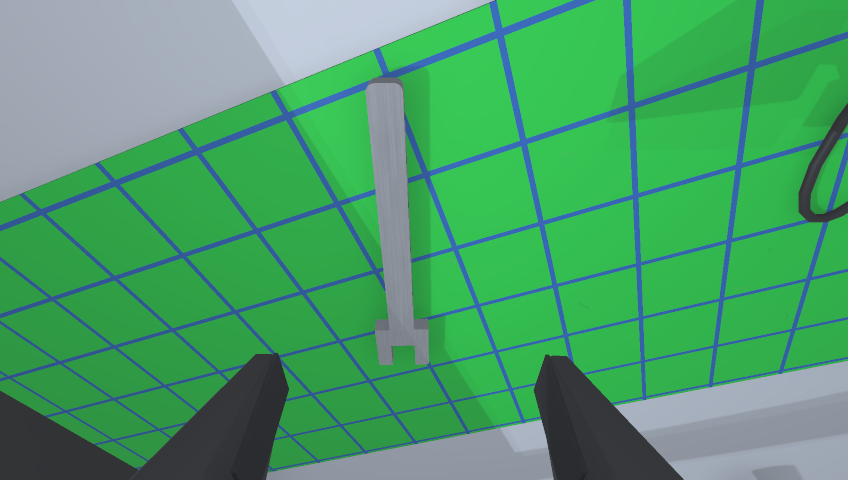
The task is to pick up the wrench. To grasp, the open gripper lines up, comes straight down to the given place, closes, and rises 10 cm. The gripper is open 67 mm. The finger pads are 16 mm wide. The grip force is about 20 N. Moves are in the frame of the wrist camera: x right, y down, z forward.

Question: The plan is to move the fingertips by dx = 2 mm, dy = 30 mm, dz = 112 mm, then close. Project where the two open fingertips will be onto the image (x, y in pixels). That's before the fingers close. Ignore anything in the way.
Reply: (361, 356) and (482, 357)

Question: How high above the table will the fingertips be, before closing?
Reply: 16 mm

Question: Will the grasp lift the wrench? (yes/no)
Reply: no
